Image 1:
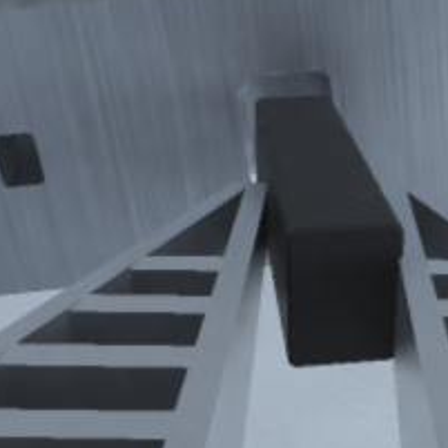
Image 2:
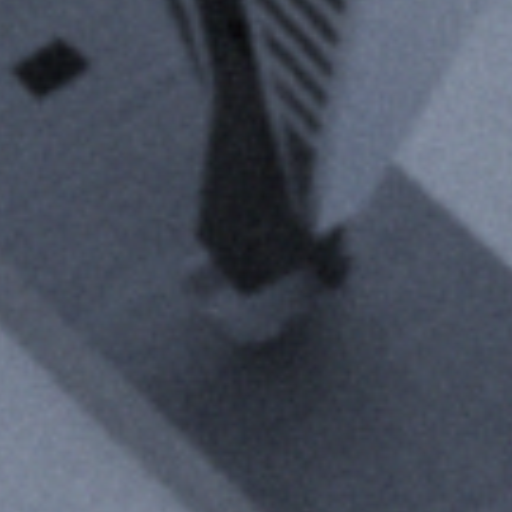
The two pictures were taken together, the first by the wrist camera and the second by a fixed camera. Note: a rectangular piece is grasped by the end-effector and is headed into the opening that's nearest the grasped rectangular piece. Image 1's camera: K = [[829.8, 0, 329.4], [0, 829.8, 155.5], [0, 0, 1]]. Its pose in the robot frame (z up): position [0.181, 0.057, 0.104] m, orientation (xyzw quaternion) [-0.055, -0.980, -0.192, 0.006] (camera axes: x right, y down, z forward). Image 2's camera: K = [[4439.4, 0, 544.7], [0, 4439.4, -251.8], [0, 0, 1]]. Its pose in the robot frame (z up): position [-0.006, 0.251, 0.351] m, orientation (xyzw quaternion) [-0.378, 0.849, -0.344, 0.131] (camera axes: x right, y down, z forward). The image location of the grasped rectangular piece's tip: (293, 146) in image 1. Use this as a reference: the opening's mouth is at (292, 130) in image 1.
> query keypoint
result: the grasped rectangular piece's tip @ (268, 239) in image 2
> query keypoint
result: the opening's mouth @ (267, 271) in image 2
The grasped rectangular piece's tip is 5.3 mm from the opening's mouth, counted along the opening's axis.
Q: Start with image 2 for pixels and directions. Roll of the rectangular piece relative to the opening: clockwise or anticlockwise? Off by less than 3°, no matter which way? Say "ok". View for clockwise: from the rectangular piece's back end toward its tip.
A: clockwise
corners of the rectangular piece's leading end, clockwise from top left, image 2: (191, 232), (295, 178), (346, 246), (241, 301)
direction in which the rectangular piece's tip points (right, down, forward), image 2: [-0.13, 0.62, 0.77]

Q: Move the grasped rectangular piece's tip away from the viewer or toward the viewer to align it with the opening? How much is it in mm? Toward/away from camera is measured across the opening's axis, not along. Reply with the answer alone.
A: 0 mm
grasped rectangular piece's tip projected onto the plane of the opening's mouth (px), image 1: (294, 129)

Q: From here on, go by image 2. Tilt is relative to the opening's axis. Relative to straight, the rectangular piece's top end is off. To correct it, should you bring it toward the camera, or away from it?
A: away

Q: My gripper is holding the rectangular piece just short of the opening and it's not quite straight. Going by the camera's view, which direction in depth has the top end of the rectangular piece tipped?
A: Toward the camera
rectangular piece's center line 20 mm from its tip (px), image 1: (318, 220)
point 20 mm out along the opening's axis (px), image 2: (266, 139)
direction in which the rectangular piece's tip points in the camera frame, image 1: [-0.15, -0.34, 0.93]
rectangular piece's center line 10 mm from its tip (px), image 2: (278, 181)

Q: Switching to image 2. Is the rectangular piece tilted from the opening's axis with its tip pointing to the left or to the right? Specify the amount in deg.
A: 5° left

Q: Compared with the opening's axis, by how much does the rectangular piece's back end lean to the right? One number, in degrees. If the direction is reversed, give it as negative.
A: 5
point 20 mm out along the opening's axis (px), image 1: (290, 202)
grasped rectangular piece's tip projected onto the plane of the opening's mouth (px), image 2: (269, 273)
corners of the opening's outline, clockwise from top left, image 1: (240, 80), (329, 71), (341, 176), (256, 186)
